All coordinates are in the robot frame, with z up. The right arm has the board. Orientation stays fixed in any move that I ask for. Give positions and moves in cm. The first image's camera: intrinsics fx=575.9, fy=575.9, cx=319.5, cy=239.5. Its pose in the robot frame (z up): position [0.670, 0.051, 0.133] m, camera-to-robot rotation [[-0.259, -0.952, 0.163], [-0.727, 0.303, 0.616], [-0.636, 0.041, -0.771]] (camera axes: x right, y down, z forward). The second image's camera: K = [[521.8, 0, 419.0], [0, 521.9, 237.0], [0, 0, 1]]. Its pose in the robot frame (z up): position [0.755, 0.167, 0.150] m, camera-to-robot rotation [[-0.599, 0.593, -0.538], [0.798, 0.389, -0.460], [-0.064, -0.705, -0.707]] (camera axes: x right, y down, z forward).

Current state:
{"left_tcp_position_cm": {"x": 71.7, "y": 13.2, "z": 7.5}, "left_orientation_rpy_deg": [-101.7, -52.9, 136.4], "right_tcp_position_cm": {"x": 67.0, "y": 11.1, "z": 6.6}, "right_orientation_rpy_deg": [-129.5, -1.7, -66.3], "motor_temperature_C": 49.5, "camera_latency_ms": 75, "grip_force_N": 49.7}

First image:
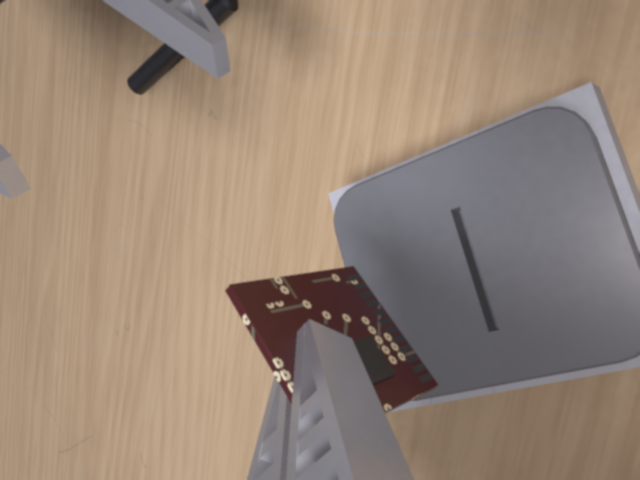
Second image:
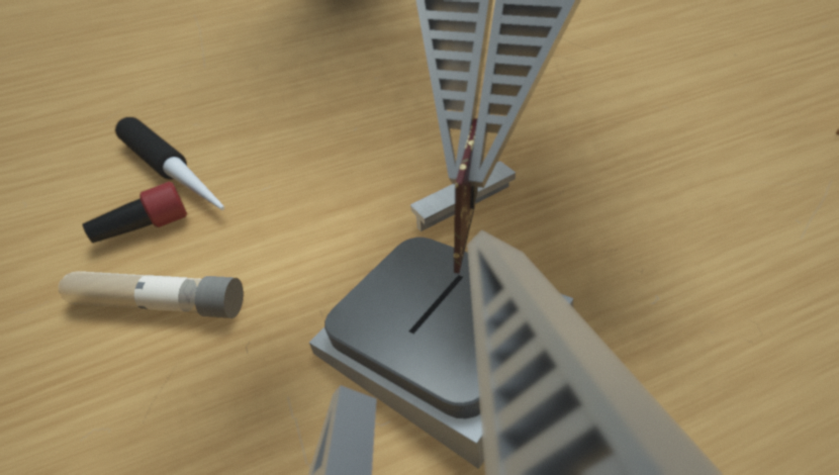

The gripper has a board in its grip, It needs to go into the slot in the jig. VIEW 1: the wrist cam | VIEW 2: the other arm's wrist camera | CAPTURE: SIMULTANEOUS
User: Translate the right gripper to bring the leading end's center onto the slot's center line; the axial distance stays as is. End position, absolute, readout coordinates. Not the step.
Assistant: {"x": 67.7, "y": 10.1, "z": 6.5}
